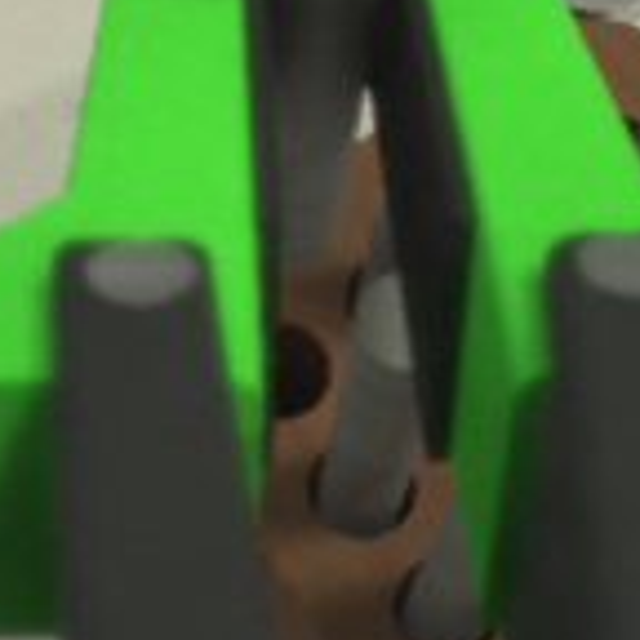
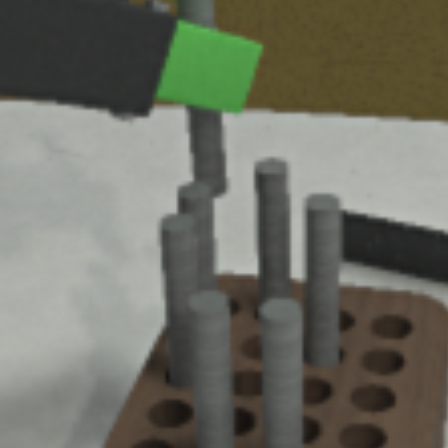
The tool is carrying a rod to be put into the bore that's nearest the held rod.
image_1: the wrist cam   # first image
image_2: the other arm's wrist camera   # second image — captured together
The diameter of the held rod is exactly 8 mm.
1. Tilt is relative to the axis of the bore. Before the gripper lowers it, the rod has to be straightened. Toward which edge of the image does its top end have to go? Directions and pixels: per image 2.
Right
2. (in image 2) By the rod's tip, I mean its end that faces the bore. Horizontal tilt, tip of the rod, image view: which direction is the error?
Right
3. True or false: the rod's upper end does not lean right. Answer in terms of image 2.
true
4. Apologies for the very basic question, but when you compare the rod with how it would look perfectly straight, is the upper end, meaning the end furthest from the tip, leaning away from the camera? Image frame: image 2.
No
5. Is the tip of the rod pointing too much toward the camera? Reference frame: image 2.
No
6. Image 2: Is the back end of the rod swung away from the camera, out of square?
No
